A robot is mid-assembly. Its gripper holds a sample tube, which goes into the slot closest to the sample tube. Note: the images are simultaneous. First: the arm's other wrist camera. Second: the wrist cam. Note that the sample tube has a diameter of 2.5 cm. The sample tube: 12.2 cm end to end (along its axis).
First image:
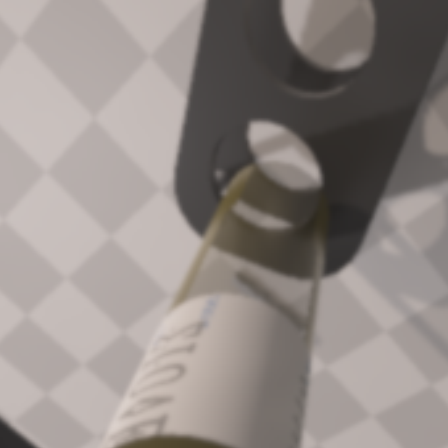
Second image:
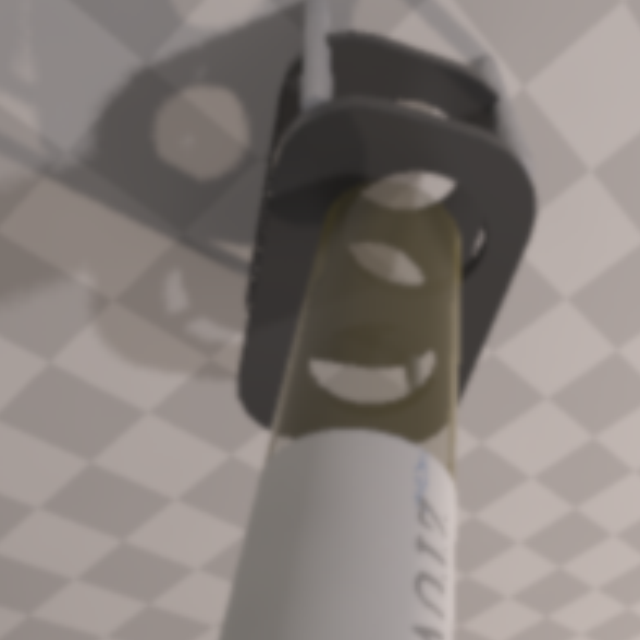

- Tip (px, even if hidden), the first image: (277, 211)
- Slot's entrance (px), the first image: (264, 181)
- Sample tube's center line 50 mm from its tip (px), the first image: (244, 324)
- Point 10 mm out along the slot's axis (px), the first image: (253, 196)
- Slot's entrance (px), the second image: (416, 239)
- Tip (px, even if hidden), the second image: (392, 240)
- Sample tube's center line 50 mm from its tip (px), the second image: (367, 435)
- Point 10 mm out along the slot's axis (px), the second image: (421, 268)
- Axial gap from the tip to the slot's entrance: 7.2 mm
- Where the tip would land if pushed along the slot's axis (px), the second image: (390, 219)
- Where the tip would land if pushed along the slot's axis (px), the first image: (284, 200)
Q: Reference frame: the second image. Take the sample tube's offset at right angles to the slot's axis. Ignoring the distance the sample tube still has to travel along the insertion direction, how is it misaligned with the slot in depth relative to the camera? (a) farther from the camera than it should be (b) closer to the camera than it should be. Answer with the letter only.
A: b
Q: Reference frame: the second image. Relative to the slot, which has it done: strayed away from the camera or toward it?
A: toward
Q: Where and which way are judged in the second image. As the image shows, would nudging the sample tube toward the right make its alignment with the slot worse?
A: No
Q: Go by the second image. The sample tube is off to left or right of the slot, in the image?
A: Left
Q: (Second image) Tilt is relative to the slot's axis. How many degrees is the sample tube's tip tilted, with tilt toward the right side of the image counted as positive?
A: 8°
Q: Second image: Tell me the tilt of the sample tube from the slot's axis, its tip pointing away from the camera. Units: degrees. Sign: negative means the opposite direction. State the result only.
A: 1
